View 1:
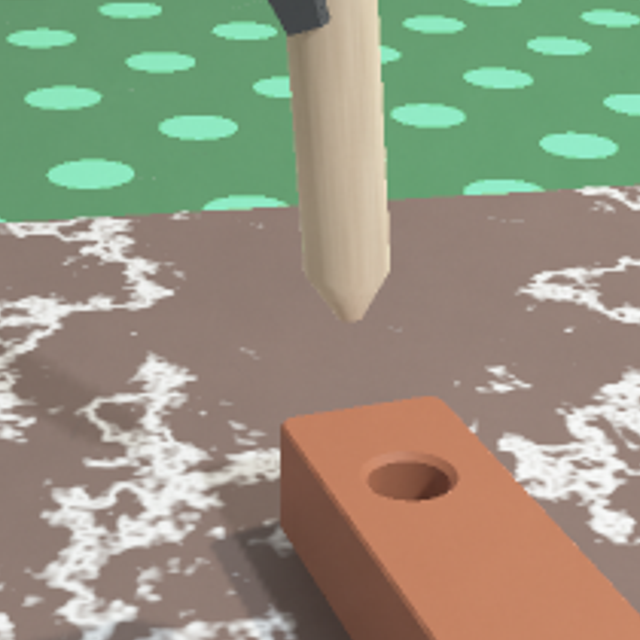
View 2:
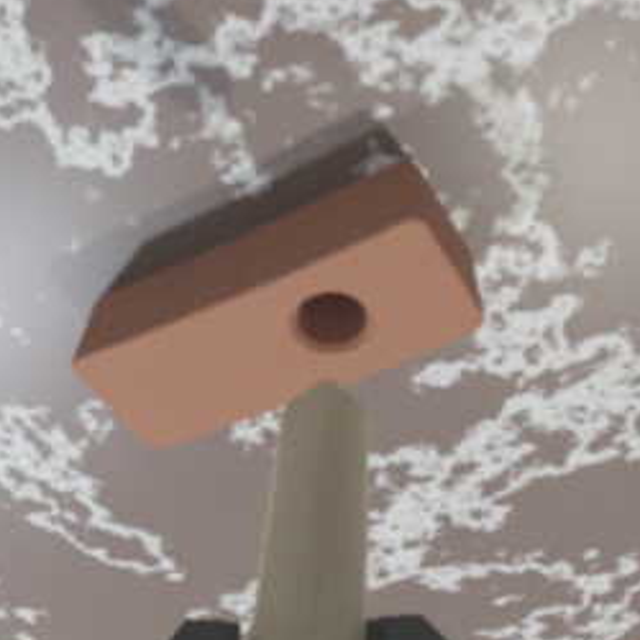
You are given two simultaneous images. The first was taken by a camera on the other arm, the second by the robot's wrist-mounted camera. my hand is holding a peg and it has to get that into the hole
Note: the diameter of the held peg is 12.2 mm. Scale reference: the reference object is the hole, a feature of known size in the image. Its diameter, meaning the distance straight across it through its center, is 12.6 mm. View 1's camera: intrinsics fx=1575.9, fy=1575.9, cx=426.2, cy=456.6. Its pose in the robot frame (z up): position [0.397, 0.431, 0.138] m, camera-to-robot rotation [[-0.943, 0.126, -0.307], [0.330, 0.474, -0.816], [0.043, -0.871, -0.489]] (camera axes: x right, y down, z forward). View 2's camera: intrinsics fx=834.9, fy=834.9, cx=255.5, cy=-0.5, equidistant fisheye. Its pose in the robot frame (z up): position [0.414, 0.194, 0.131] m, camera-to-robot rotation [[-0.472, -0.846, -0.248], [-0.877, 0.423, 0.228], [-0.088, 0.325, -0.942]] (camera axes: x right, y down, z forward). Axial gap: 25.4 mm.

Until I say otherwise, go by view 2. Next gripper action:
Tilt the peg's back end 4.2° farther from the camera, pivoting on its tip. Shift the peg 9.4 mm farther from the camera. Then guide it straight in.
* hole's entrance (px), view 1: [409, 475]
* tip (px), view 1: [350, 316]
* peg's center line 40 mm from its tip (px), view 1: [332, 37]
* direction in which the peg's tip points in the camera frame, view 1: [0.03, 0.87, 0.50]
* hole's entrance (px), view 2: [331, 323]
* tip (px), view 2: [326, 387]
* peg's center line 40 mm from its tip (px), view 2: [309, 617]
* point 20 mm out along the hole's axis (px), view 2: [329, 405]
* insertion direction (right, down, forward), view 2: [0.09, -0.32, 0.94]
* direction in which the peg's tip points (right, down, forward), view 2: [0.11, -0.26, 0.96]
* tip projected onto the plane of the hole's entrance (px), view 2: [329, 281]
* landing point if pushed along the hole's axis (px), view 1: [346, 470]

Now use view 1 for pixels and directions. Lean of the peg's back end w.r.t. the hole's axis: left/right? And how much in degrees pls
left, 4.3°
